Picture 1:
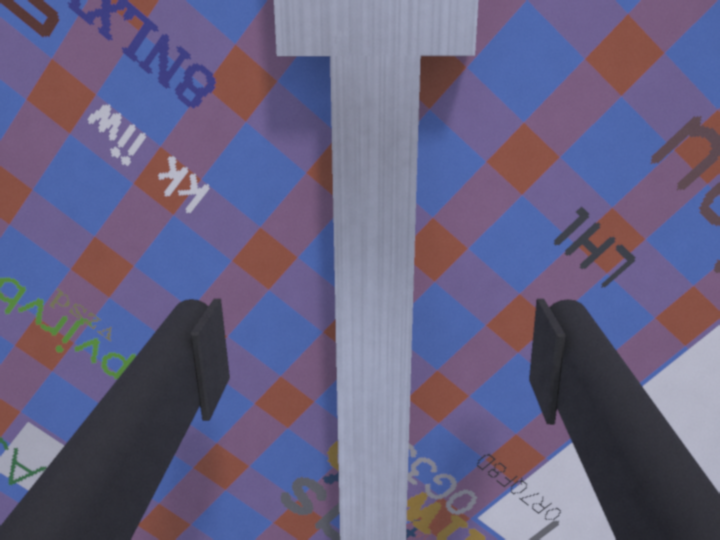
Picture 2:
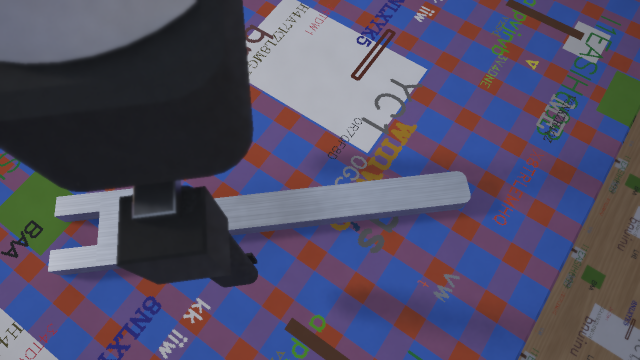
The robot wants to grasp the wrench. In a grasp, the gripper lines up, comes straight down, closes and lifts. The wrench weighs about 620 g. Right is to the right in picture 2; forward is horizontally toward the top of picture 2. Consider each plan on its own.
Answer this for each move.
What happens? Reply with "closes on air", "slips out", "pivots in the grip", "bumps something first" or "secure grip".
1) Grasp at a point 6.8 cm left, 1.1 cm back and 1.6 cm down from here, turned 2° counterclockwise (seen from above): closes on air
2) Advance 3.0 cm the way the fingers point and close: secure grip
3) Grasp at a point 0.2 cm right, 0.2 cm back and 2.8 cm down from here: secure grip
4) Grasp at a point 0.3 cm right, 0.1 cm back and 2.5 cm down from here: secure grip
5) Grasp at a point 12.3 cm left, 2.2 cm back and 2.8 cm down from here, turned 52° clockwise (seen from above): bumps something first
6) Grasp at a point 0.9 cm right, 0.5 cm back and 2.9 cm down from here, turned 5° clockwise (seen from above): secure grip
